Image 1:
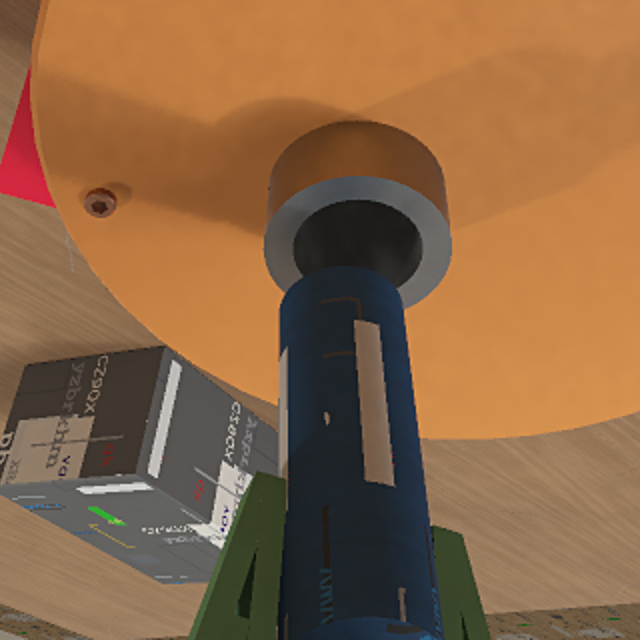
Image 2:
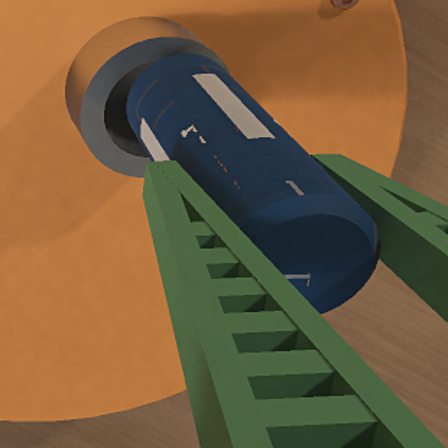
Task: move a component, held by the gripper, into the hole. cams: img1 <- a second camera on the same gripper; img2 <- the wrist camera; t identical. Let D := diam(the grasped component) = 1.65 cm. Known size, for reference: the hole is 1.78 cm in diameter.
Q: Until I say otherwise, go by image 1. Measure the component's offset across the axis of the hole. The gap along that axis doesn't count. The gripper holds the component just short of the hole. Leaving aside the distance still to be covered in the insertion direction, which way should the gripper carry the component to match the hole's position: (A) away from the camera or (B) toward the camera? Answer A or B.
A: B

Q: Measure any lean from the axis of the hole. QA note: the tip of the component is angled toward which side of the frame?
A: Left

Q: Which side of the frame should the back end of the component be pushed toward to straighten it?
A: Left

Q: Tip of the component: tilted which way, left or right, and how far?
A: 2.7° to the left

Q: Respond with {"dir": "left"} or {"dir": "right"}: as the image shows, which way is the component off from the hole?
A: {"dir": "left"}

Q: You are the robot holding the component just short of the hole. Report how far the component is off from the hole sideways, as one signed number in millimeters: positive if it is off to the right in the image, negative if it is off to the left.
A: -2.4 mm
